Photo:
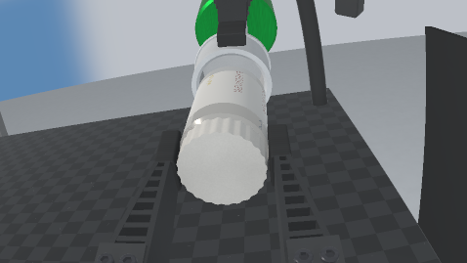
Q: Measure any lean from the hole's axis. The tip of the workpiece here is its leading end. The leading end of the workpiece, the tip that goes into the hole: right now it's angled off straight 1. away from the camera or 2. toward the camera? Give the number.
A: 1
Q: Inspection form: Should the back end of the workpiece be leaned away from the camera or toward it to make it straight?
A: The back end should be leaned 2° away from the camera.
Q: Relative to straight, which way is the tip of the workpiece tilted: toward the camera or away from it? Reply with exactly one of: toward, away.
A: away
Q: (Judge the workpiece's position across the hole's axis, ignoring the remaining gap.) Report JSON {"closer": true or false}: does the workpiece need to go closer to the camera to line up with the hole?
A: {"closer": false}
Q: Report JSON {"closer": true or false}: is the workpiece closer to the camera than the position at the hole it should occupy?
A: {"closer": true}
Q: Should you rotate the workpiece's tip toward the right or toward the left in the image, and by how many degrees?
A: Toward the left, 2°
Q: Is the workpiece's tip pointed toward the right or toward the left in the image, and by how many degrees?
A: Toward the right, 2°
